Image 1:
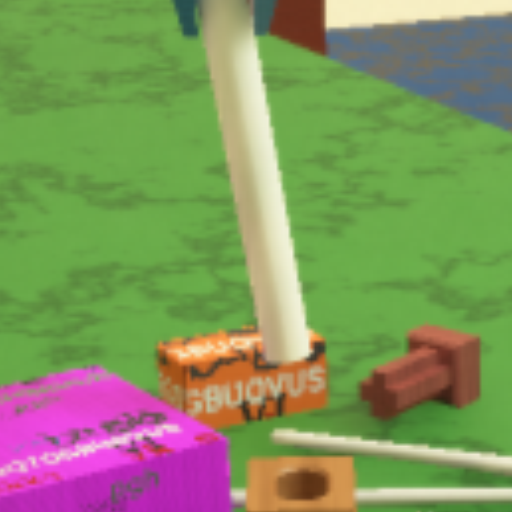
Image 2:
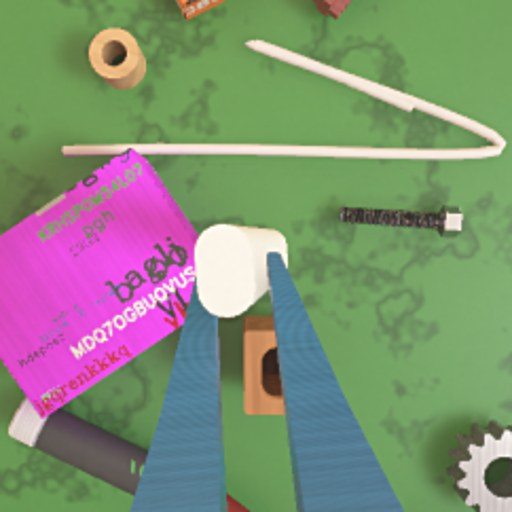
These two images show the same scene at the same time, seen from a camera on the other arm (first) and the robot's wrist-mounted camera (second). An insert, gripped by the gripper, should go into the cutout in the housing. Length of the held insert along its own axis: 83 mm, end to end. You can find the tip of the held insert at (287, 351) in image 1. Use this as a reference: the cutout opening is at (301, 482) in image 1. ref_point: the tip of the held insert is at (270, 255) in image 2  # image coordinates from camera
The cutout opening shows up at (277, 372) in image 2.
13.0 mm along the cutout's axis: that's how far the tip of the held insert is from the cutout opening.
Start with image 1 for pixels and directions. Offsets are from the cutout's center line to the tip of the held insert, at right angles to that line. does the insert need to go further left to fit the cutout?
no
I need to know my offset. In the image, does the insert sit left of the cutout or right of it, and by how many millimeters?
Left of it, 1.6 mm
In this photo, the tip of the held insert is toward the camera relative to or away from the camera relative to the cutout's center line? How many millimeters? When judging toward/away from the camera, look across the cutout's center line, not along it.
Away, 35.4 mm
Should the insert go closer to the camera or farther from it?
Closer
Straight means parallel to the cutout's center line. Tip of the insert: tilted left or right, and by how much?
Right by 8°
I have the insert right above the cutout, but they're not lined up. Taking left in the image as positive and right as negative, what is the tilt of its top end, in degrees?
8°
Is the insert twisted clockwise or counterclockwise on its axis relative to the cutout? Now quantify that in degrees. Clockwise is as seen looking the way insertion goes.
Counterclockwise, 5 degrees
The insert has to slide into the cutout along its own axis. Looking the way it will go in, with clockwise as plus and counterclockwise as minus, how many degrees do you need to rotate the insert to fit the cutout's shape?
+5°
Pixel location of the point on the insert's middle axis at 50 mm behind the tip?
(238, 90)
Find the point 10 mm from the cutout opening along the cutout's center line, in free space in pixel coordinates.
(299, 431)
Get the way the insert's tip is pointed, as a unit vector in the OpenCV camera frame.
[0.13, 0.86, 0.49]
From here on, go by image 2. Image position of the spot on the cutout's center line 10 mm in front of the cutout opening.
(279, 380)
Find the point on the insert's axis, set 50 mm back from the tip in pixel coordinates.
(249, 262)
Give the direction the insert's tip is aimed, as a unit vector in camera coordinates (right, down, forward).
[0.16, 0.00, 0.99]
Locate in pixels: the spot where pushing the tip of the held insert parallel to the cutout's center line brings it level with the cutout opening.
(268, 253)
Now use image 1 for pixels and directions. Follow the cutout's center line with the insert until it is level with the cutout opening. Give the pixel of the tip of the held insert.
(289, 413)
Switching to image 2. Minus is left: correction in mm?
2.6 mm
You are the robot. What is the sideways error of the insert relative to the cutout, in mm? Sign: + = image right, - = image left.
-2.6 mm
